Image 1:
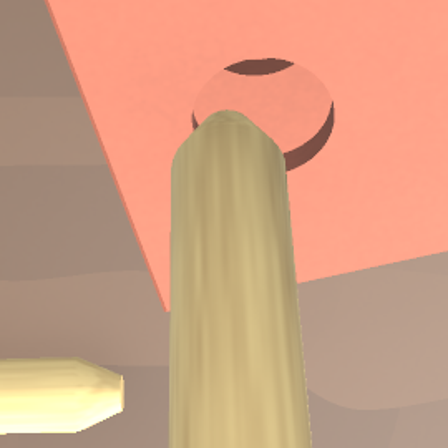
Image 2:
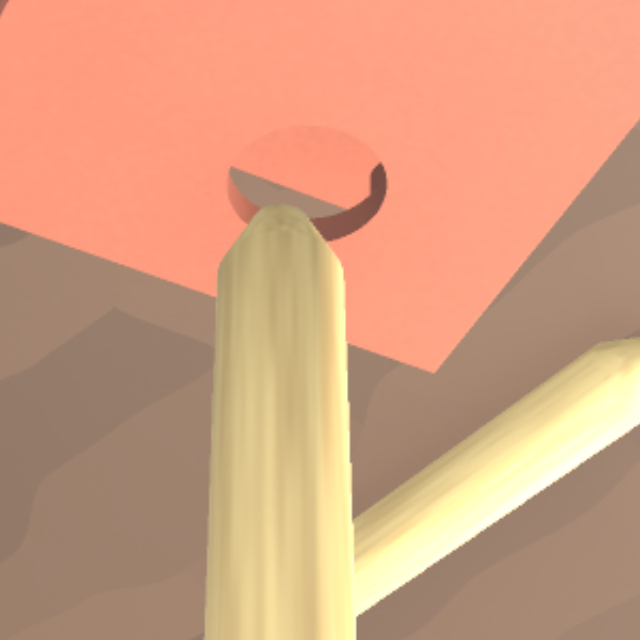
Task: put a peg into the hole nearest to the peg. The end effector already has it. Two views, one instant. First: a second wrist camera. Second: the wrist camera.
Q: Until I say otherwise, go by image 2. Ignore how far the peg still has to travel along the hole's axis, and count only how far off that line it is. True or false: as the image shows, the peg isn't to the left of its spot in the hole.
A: False
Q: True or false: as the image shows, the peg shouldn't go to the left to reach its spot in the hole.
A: True
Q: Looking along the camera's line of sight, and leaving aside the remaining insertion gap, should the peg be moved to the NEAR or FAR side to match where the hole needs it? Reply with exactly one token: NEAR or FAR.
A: NEAR
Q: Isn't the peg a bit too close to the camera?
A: No
